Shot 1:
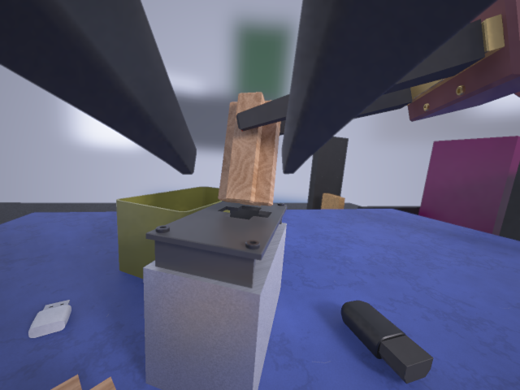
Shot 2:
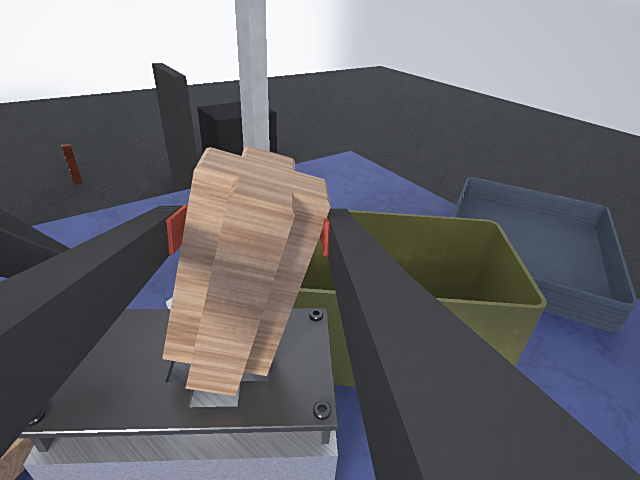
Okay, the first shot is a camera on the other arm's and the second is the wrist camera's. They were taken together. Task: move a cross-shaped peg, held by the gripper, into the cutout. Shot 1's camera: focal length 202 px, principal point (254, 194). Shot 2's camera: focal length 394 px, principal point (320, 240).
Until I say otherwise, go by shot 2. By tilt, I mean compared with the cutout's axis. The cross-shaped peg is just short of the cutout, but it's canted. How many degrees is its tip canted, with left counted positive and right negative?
+15.3°

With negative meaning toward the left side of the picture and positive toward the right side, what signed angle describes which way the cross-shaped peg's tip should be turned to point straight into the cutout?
+15.3°
